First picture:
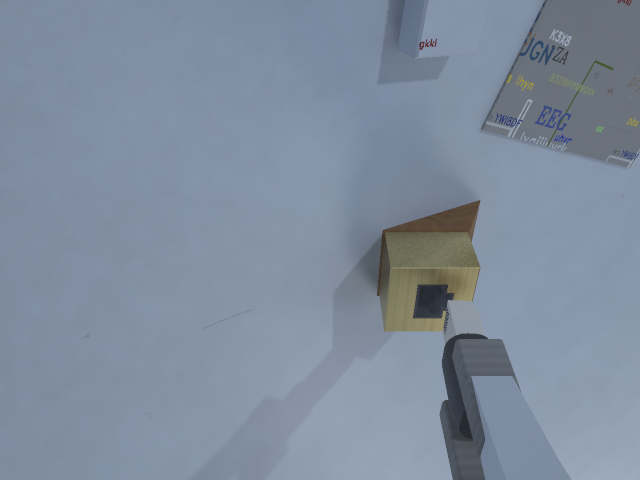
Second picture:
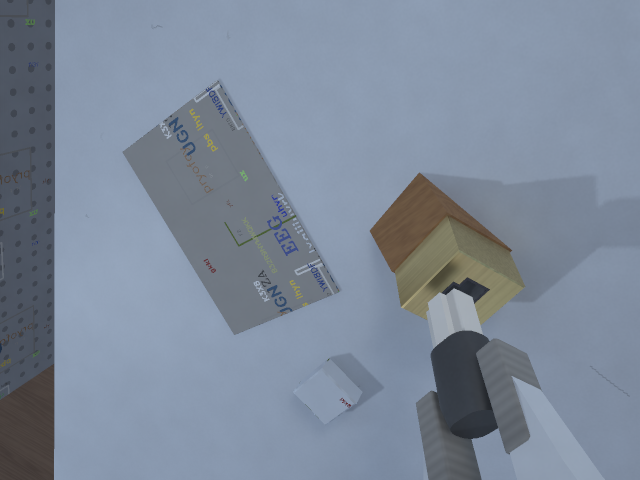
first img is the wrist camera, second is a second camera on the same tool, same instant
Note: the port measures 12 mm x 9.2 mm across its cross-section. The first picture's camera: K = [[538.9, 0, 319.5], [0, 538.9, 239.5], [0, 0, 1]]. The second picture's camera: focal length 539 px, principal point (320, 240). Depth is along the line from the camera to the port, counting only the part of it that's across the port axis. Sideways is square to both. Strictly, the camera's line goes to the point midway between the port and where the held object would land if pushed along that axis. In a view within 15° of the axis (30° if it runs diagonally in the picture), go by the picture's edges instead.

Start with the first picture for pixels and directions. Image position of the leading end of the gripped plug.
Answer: (456, 316)
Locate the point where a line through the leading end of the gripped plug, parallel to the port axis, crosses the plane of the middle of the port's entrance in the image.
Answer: (452, 301)
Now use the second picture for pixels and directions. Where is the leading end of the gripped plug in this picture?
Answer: (448, 304)
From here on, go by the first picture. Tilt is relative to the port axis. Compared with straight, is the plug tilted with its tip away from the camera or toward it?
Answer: It's tilted with its tip away from the camera.
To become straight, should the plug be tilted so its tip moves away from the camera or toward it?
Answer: It should be tilted so its tip moves toward the camera.
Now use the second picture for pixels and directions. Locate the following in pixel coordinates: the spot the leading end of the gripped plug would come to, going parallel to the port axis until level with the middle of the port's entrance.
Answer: (444, 289)
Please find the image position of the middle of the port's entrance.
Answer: (462, 298)
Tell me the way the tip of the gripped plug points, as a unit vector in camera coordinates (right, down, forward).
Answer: [0.00, -0.67, 0.74]
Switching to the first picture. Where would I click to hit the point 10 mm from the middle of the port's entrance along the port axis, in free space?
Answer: (436, 326)
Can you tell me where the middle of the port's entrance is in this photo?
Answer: (430, 301)
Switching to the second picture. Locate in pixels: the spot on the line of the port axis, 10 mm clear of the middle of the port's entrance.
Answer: (470, 323)
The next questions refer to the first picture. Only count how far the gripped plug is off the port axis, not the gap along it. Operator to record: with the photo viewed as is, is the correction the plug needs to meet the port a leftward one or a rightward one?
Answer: Leftward
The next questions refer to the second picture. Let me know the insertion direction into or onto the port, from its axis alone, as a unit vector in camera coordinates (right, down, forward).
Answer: [0.00, -0.60, 0.80]
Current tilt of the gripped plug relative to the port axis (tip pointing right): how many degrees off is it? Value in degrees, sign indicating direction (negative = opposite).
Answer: 1
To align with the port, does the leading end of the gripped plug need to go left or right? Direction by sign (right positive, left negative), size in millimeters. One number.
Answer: 4
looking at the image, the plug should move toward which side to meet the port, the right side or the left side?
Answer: the right side
